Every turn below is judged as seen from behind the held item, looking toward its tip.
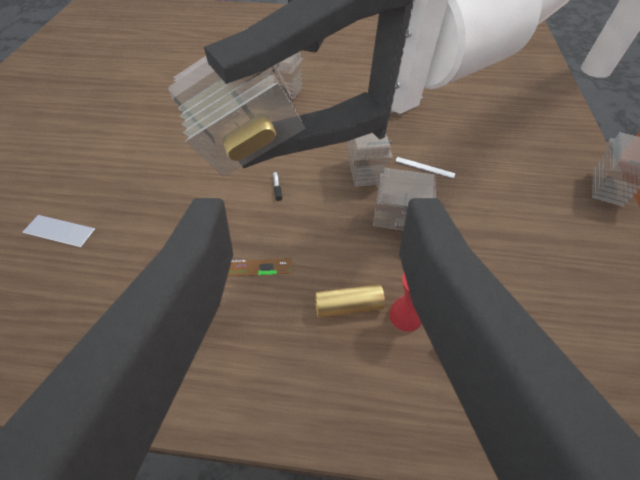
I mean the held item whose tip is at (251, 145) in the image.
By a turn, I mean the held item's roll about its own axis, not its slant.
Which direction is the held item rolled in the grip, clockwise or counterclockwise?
Clockwise
